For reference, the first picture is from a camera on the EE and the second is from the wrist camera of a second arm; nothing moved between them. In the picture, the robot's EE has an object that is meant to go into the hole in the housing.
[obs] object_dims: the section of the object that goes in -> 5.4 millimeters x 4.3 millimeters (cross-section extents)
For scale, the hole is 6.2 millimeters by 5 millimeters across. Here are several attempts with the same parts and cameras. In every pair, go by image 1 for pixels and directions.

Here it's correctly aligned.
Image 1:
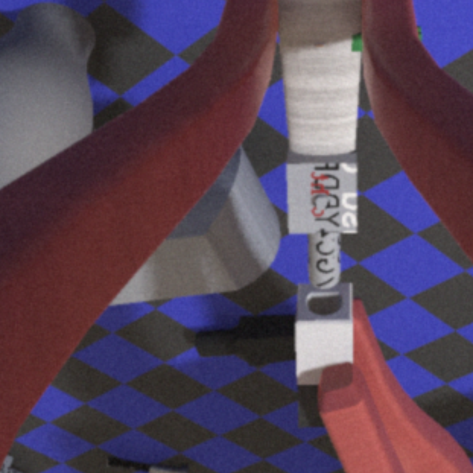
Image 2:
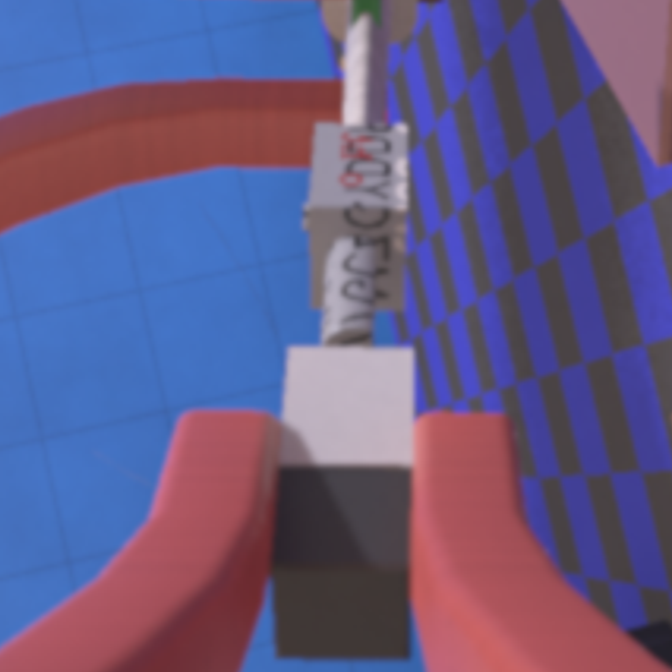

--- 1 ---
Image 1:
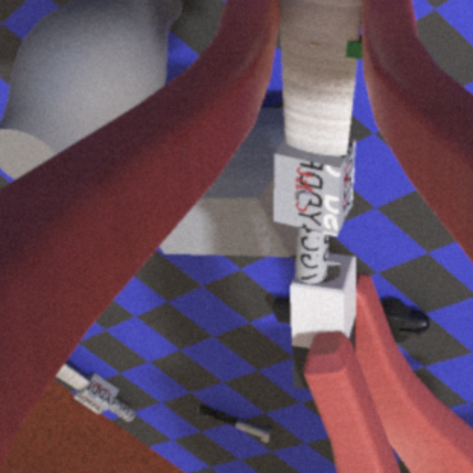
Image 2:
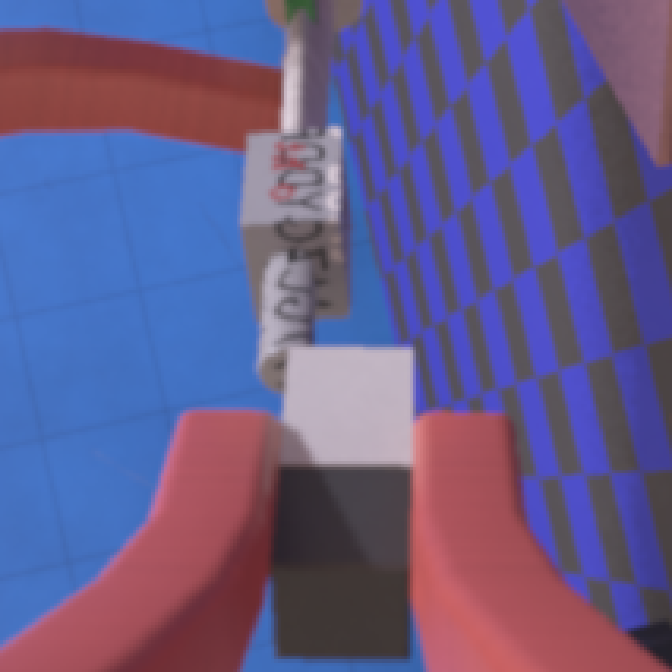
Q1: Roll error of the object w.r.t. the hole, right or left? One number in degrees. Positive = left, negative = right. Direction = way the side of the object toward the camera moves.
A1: 5
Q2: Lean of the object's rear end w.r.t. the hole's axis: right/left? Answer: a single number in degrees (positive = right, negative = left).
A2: 3
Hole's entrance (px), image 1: [323, 269]
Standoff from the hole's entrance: 3.4 mm

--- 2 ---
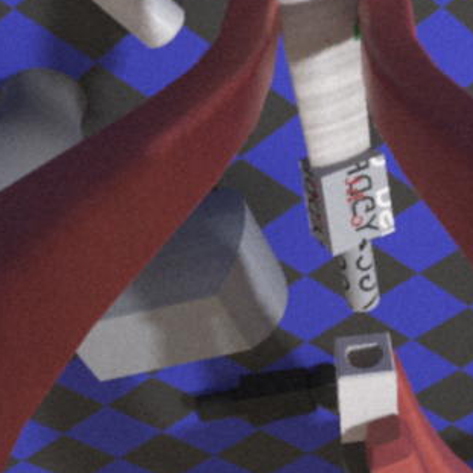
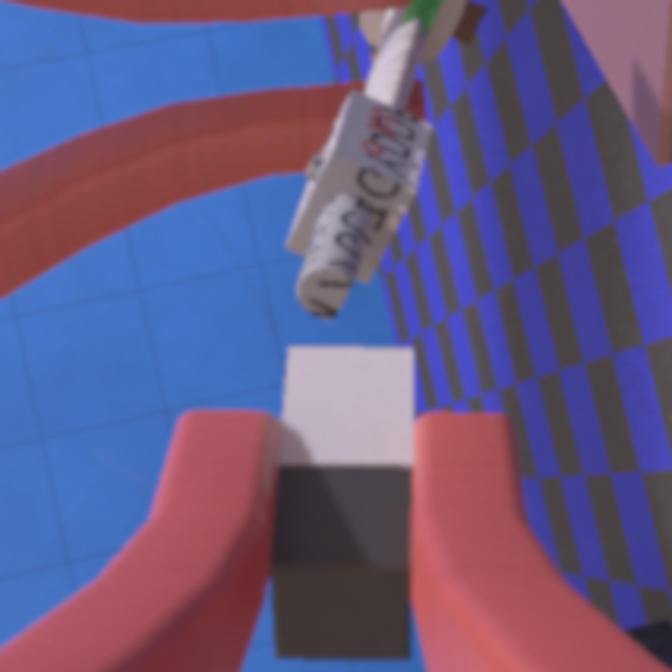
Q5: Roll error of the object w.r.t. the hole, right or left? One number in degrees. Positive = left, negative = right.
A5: -23
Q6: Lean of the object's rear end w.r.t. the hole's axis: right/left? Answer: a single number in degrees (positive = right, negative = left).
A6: -6
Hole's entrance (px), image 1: [364, 353]
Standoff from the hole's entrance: 12.7 mm
